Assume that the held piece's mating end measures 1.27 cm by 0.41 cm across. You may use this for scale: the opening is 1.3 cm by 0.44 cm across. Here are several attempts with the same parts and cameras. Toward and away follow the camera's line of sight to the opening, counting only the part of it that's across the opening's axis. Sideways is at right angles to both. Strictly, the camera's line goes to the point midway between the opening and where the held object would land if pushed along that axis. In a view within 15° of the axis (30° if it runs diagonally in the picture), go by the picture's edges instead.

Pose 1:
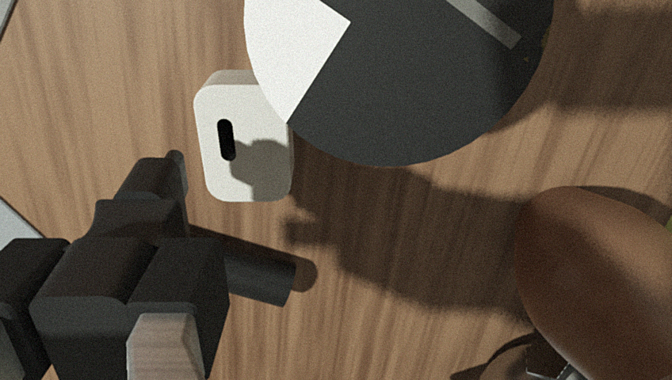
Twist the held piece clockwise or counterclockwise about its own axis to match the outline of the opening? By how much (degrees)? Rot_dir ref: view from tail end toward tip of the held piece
Counterclockwise, 2°
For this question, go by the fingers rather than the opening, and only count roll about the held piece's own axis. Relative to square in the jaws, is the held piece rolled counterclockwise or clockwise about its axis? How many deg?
Clockwise, 2°
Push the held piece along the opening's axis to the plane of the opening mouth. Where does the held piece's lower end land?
[197, 140]
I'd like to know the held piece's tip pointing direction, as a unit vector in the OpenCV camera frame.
[-0.06, -0.53, 0.85]
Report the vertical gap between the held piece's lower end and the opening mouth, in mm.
18.5 mm

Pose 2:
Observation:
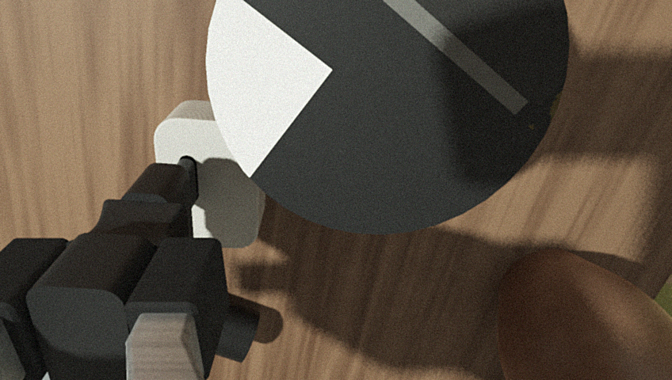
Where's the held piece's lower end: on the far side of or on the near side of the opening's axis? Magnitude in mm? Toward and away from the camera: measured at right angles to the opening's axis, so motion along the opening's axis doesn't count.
0.0 mm
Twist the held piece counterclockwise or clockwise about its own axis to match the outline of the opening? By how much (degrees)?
0°
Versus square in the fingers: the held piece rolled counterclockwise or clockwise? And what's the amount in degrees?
Clockwise, 5°
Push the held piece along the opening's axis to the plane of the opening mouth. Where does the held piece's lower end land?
[188, 179]
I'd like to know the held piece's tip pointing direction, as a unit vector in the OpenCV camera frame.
[-0.01, -0.47, 0.88]
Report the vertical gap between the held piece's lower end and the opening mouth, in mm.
1.0 mm

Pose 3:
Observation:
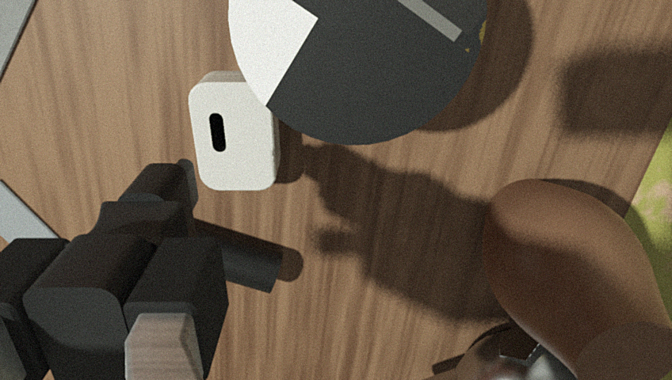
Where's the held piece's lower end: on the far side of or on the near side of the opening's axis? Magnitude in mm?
0.0 mm
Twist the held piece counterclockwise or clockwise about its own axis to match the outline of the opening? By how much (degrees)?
0°
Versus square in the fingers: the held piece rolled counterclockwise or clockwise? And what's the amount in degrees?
0°
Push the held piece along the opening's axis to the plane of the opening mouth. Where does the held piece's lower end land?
[217, 132]
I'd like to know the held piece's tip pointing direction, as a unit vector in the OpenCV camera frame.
[-0.01, -0.47, 0.88]
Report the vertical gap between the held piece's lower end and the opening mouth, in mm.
33.0 mm

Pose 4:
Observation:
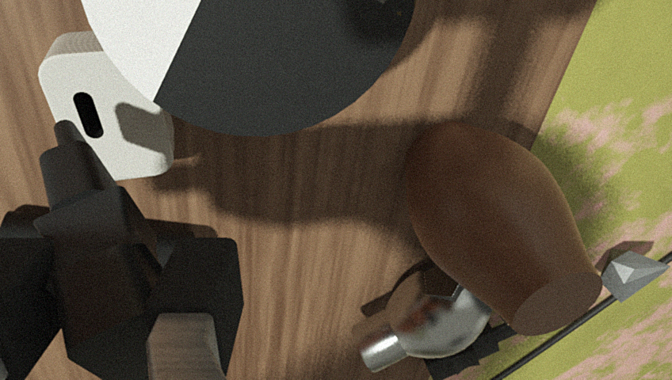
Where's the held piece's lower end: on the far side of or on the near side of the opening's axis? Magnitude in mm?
Near side, 1.6 mm
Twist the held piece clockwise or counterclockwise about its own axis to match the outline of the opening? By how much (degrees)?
Clockwise, 9°
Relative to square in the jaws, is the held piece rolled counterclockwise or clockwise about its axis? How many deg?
Counterclockwise, 3°
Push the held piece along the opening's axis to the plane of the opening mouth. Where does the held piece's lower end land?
[84, 108]
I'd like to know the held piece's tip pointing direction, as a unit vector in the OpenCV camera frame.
[-0.49, -0.69, 0.53]
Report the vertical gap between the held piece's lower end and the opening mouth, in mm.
14.5 mm
